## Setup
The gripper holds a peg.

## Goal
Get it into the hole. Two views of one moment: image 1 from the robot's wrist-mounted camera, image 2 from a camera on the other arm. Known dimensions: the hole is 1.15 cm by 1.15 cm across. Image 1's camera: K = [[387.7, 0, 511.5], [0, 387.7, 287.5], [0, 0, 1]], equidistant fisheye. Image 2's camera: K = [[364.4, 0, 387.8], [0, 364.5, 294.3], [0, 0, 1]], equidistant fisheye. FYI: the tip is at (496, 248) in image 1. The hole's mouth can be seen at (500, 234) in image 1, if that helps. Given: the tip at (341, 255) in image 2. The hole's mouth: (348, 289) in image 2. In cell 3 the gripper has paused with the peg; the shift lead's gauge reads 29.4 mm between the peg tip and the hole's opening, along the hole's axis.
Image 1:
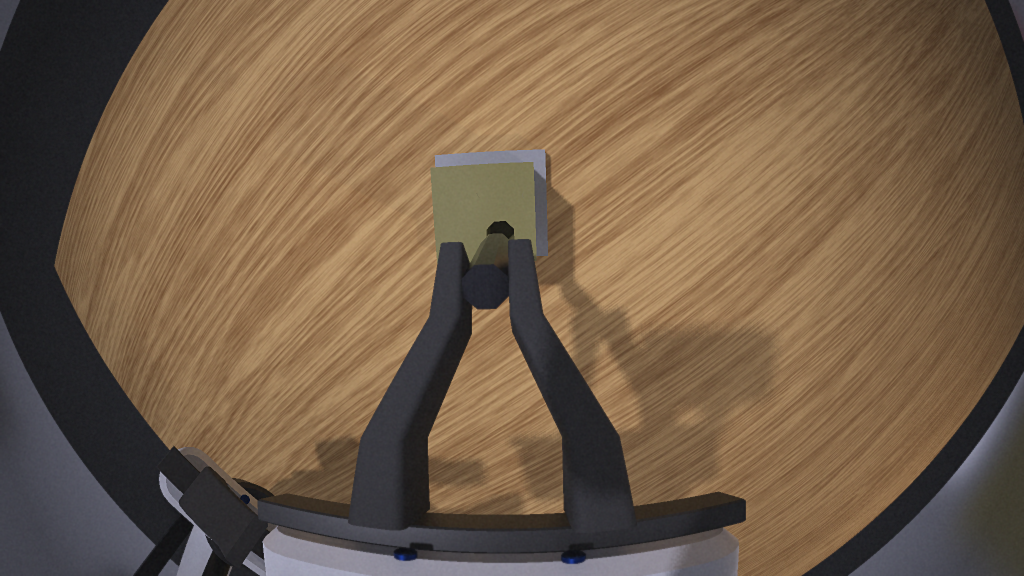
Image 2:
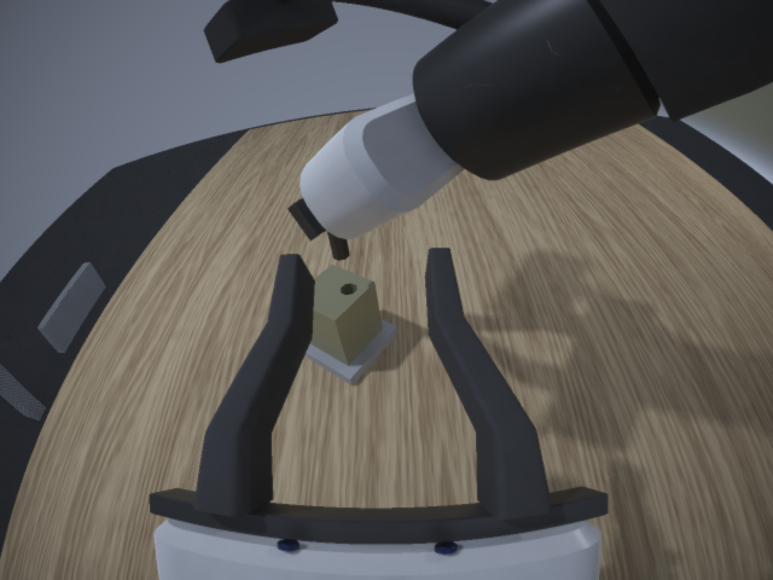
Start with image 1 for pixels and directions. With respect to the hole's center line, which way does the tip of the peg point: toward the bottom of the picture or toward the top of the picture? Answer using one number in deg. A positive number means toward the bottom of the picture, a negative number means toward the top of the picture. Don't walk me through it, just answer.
0
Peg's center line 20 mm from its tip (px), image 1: (492, 261)
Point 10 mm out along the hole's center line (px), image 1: (499, 238)
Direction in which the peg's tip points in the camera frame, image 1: [0.02, -0.29, 0.96]
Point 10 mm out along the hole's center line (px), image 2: (346, 278)
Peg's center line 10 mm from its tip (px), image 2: (338, 242)
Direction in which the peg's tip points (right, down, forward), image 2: [0.09, 0.72, 0.68]
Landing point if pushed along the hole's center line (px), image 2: (349, 289)
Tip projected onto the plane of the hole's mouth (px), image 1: (500, 235)
